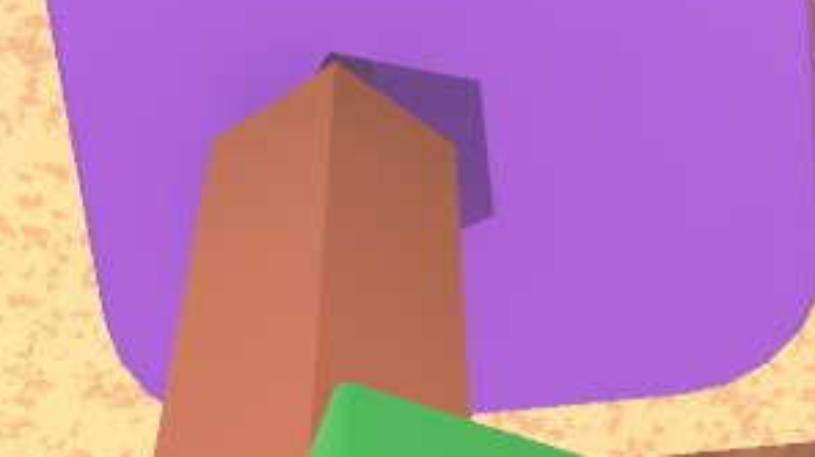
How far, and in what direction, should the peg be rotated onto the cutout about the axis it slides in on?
25.9 degrees counterclockwise

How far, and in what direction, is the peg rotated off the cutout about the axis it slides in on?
25.9 degrees clockwise

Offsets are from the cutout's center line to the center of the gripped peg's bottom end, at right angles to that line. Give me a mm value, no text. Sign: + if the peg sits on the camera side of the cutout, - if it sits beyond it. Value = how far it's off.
-1

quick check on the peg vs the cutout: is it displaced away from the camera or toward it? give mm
away from the camera, 1 mm

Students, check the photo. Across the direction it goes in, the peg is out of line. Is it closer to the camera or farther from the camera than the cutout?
Farther

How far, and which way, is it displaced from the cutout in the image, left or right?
4 mm left
